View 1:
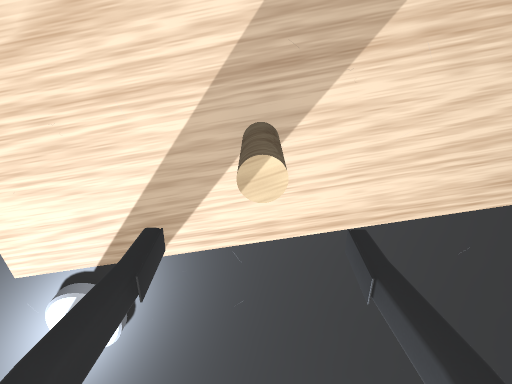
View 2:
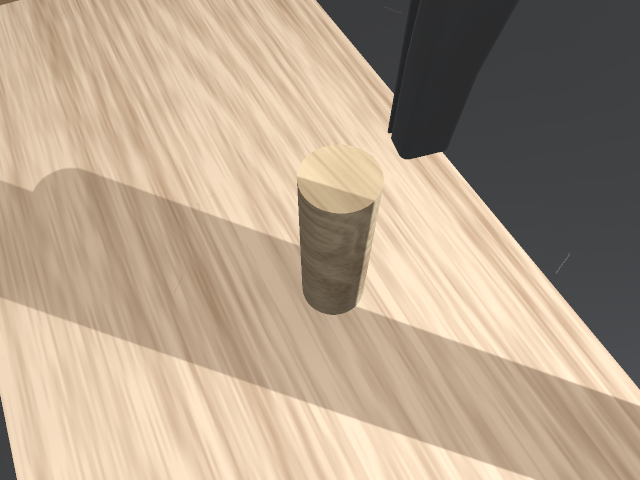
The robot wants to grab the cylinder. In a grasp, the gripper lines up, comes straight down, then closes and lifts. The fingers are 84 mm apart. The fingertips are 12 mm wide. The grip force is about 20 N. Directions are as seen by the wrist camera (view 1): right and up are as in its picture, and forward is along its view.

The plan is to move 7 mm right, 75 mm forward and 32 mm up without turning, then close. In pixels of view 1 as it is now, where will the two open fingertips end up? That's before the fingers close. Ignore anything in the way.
[204, 177] and [325, 178]

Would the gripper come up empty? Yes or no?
No
